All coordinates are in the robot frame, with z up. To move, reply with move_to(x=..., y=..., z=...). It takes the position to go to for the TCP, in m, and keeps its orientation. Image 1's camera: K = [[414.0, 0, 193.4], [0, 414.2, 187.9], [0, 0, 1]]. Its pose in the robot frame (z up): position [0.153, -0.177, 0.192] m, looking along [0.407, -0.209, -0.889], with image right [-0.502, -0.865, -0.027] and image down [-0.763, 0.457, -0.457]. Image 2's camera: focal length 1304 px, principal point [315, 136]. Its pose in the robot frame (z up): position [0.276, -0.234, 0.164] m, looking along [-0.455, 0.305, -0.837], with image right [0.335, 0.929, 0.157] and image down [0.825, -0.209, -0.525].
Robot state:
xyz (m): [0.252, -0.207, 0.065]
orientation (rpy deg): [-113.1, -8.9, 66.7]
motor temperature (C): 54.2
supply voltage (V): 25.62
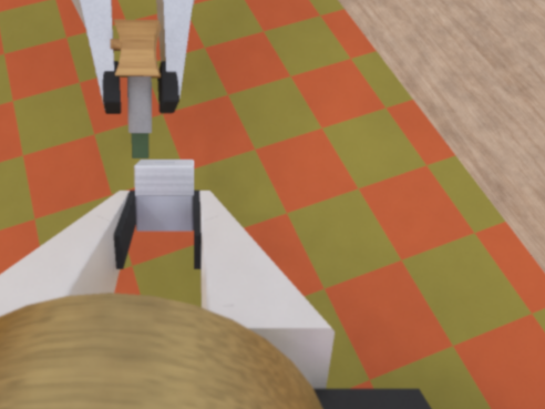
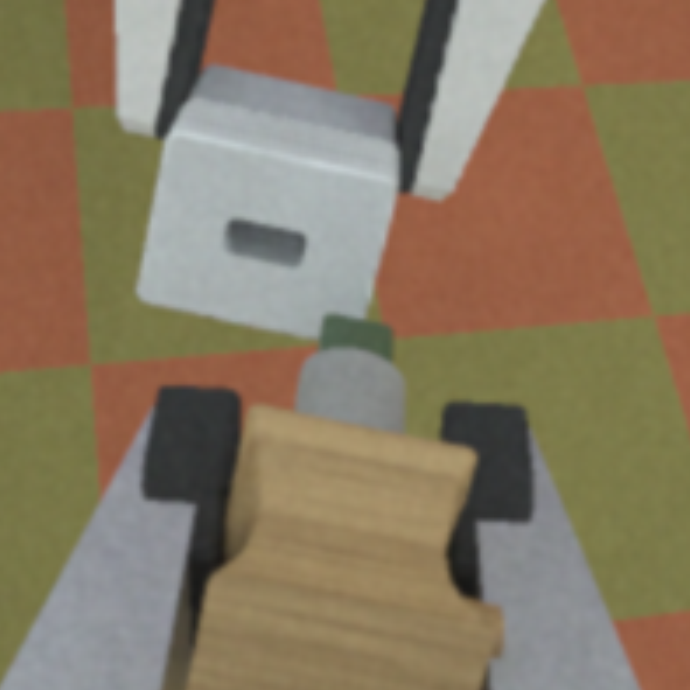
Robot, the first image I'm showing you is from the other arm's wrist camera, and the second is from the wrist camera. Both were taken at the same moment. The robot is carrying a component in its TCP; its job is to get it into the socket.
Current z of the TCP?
0.065 m
